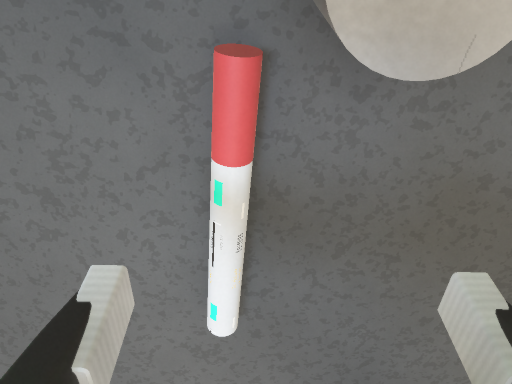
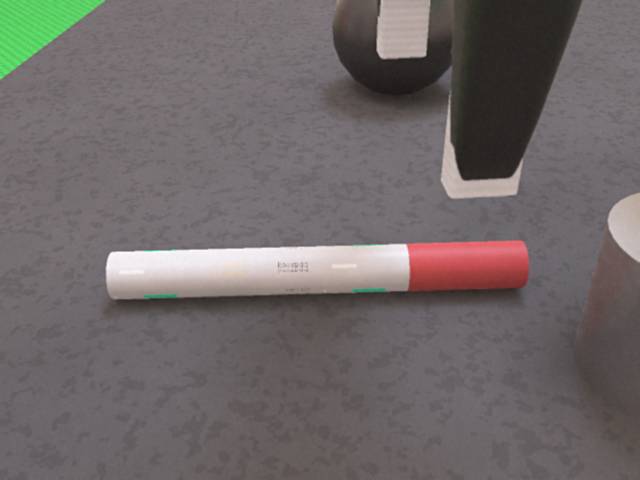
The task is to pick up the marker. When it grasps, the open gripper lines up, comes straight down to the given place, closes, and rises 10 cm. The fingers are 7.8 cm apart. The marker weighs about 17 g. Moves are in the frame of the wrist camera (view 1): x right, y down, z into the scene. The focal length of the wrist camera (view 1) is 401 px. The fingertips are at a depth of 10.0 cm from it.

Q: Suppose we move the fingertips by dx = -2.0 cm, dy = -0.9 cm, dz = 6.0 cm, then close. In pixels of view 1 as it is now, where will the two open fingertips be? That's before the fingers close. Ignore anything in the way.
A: (128, 228) and (323, 232)

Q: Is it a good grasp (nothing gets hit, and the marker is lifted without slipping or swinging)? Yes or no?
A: No

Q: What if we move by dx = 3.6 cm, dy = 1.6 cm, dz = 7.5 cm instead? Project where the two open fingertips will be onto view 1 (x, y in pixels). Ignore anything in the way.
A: (267, 281) and (445, 284)

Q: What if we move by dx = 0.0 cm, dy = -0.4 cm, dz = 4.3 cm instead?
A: (168, 246) and (387, 251)

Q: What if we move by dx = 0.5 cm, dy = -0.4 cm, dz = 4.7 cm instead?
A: (186, 245) and (398, 249)

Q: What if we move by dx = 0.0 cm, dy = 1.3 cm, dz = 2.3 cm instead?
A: (155, 309) and (408, 313)

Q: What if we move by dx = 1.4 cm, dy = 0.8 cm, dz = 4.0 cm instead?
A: (207, 280) and (429, 285)

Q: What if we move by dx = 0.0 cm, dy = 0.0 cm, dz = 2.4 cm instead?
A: (155, 267) and (408, 272)
